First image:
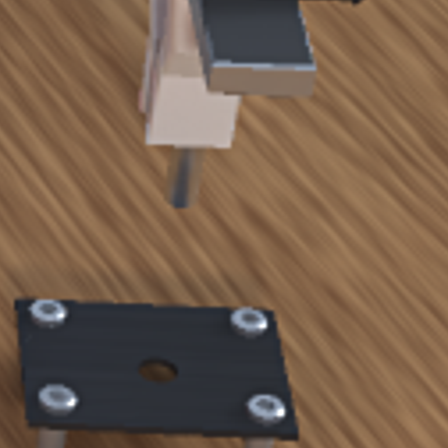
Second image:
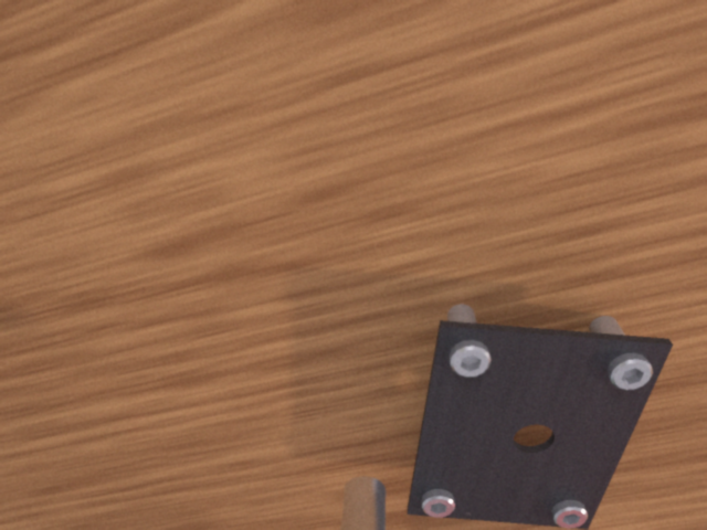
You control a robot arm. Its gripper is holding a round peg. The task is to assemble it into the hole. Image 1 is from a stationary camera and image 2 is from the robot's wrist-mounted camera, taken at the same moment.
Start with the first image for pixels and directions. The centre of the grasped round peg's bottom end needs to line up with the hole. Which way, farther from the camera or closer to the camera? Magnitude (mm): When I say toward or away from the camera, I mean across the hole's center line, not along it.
closer, 30.9 mm
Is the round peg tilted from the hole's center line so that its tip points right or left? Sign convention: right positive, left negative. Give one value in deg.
0
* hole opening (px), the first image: [157, 370]
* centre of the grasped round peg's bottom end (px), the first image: [179, 200]
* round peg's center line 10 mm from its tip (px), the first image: [187, 155]
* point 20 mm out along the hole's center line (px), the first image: [172, 281]
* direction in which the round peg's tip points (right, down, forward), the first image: [-0.04, 0.78, 0.62]
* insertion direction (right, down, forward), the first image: [-0.04, 0.78, 0.62]
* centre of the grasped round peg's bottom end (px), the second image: [365, 488]
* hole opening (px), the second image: [533, 439]
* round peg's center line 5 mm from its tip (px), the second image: [363, 519]
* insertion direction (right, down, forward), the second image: [0.05, -0.50, 0.87]
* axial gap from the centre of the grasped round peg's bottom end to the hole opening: 16.8 mm
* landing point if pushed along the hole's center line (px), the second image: [368, 406]
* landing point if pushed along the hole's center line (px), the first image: [167, 273]
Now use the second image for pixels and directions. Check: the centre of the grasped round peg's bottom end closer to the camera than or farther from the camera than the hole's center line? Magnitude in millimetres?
closer, 12.2 mm
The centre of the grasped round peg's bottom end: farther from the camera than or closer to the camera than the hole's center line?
closer
